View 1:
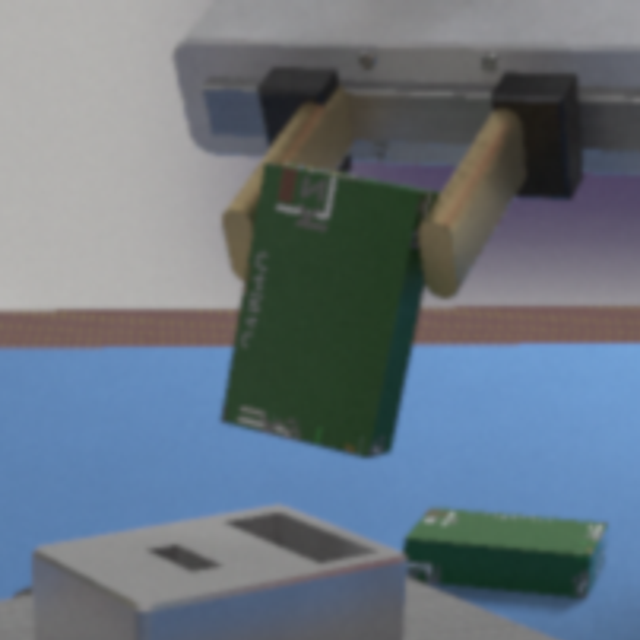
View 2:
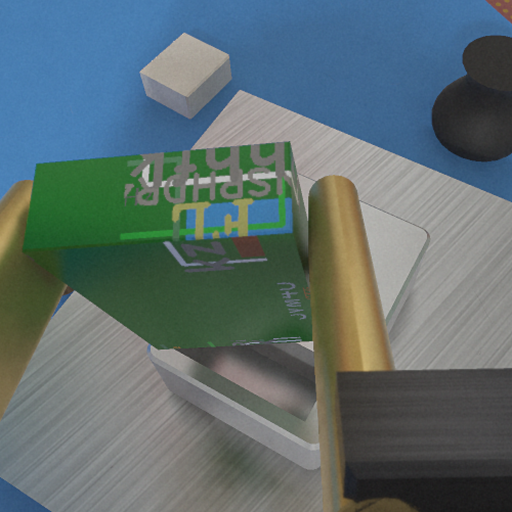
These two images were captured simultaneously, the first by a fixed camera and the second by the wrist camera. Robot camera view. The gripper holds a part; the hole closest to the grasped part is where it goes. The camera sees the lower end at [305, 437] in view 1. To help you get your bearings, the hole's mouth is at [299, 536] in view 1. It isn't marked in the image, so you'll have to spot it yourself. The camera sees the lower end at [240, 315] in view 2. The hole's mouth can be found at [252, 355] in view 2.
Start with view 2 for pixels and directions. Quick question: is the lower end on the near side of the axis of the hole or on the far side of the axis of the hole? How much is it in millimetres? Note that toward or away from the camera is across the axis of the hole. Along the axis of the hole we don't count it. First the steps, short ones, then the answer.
View 2: lower end at [240, 315], hole at [252, 355]
View 1: lower end at [305, 437], hole at [299, 536]
Let g be the gap along the axis, d the offset away from view 2's camera, and s the offset to the right in view 2
s ≈ -1.2 mm
In view 2 it looks 10.4 mm out along the axis: 0.35 g + 0.94 d + 0.01 s = 10.4
In view 1 it looks 24.9 mm out along the axis: 0.96 g - 0.27 d + 0.06 s = 24.9
Solving: g = 26.4 mm, d = 1.3 mm
Final answer: 1.3 mm to the far side
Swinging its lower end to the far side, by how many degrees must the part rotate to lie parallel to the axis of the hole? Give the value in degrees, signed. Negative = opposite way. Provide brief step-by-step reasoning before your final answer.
Lower end at [240, 315]
50 mm back along its center line: [183, 233]
If it were straight, that would be at [218, 201]
The difference has a component of 22.7 px to the near side
At about 4.69 px/mm, that's 22.7 / 4.69 = 4.8 mm
Its upper end leans asin(4.8 / 50) = 6° that way, so its lower end points to the far side
Final answer: -6
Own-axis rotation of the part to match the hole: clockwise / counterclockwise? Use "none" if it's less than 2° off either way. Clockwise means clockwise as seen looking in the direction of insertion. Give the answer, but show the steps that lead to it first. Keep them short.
Across its lower end, its midline runs from [160, 319] to [322, 310]
Matched to the hole, that would run from [173, 280] to [313, 352]
So it's rolled about 30° counterclockwise
Final answer: Clockwise
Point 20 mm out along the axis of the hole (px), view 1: [301, 461]
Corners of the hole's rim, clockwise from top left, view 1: [221, 522], [280, 511], [380, 552], [319, 564]
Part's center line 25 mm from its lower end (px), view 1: [323, 339]
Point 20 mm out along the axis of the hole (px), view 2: [247, 328]
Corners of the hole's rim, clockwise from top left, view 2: [205, 295], [336, 363], [305, 421], [169, 346]
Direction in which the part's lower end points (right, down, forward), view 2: [0.11, 0.38, 0.92]
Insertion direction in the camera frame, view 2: [0.00, 0.50, 0.87]
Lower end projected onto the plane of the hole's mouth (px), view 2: [247, 352]
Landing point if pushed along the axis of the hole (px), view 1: [302, 538]
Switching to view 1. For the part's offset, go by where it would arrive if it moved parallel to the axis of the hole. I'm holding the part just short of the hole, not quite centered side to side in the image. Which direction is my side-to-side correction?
Leftward.
